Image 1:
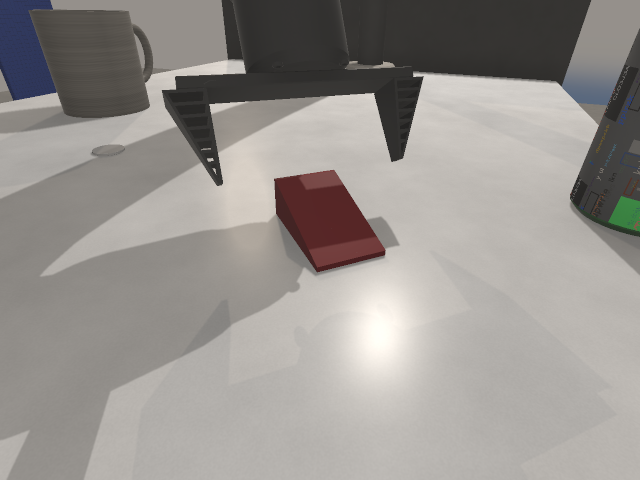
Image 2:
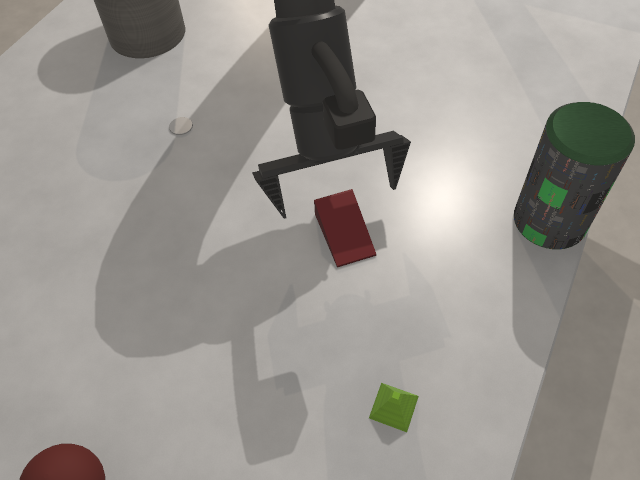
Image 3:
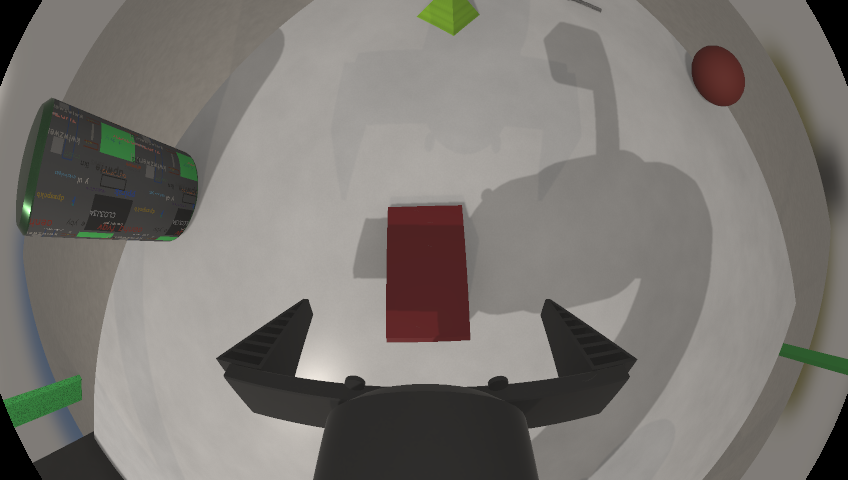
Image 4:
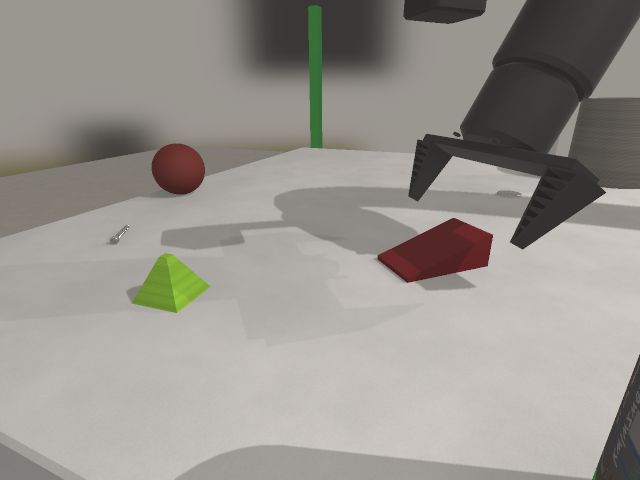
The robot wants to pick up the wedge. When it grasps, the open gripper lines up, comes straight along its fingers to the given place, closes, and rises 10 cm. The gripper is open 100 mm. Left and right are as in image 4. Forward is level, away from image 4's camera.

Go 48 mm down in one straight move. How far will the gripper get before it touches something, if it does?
About 28 mm
